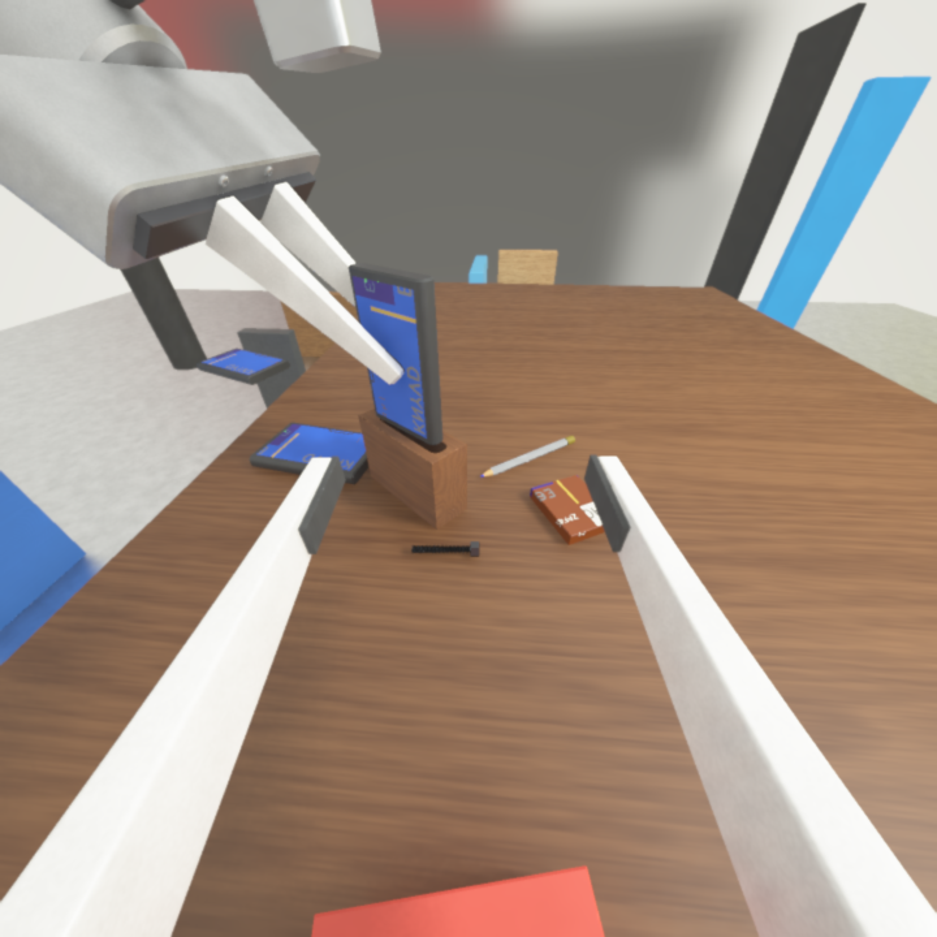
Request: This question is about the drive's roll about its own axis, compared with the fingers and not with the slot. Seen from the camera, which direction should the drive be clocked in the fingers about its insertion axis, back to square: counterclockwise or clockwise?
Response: counterclockwise

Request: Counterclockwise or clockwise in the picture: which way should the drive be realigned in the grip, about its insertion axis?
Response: counterclockwise

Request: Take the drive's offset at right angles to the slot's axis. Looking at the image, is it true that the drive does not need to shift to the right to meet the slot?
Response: No

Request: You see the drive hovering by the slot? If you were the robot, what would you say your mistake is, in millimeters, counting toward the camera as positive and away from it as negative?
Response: -6.1 mm

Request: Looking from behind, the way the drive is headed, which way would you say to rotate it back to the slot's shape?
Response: Clockwise.
